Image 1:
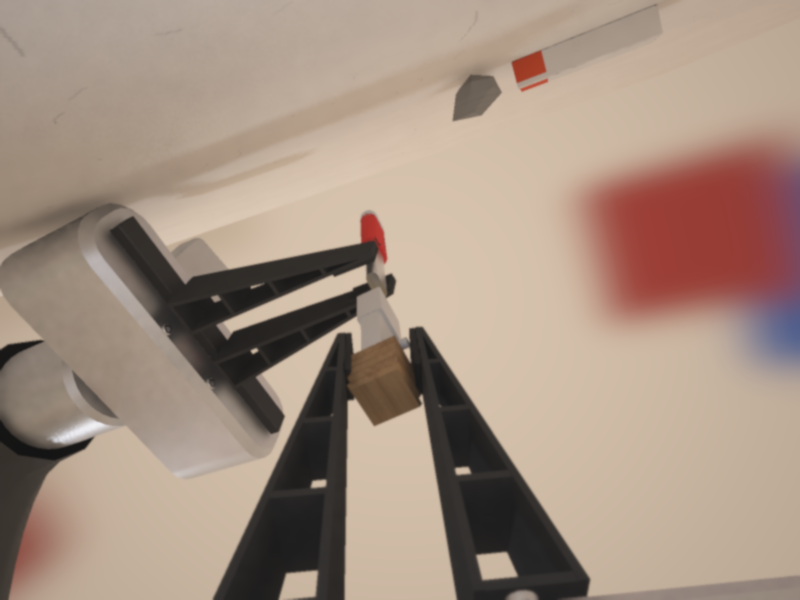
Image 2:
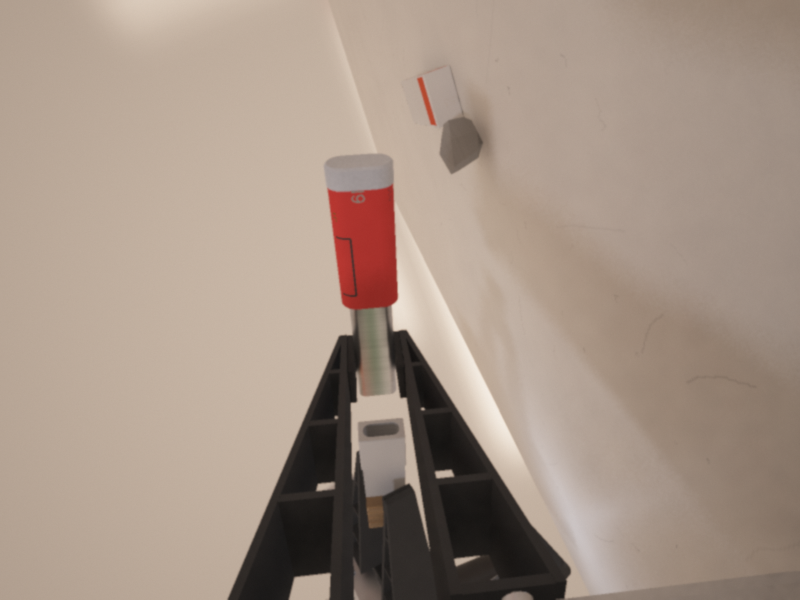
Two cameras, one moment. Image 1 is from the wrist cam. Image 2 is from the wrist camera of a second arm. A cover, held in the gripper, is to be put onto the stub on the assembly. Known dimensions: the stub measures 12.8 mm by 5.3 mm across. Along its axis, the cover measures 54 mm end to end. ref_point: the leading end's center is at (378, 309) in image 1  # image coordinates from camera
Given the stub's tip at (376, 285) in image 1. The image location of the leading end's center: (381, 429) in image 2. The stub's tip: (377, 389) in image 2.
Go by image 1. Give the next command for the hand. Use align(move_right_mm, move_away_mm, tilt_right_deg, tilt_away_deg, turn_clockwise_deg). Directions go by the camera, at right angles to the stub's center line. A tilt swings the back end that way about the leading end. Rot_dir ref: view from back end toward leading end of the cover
align(0.1, -0.1, 0, 0, 0)

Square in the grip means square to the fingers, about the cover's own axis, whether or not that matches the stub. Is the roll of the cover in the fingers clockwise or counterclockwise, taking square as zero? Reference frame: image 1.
counterclockwise

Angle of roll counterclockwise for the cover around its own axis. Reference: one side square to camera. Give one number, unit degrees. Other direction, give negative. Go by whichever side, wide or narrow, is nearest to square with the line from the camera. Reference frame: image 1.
22
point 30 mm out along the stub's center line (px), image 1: (379, 320)
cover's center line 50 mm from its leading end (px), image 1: (384, 390)
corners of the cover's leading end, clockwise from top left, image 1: (356, 296), (379, 285), (399, 322), (377, 332)
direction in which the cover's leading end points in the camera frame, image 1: [-0.08, -0.45, 0.89]
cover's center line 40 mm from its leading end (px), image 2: (385, 491)
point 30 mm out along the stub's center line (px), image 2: (382, 444)
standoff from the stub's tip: 21.0 mm
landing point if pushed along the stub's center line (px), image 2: (377, 389)
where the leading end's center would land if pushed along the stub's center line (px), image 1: (376, 286)

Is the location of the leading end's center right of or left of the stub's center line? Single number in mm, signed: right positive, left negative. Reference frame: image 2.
0.0
